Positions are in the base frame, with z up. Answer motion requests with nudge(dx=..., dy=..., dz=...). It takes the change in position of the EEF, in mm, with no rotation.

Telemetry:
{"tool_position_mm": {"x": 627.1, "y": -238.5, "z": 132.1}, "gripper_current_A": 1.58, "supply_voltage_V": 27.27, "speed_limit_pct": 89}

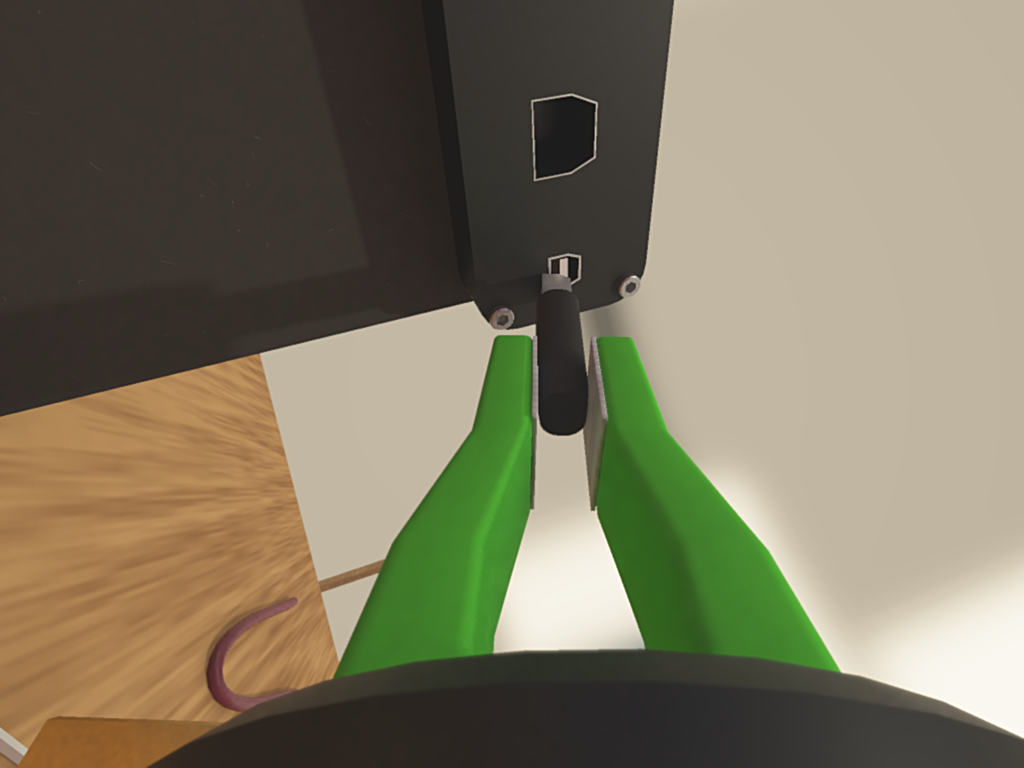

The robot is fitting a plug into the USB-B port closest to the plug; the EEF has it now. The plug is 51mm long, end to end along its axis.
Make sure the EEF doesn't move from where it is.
nudge(dx=0.0, dy=0.0, dz=0.0)
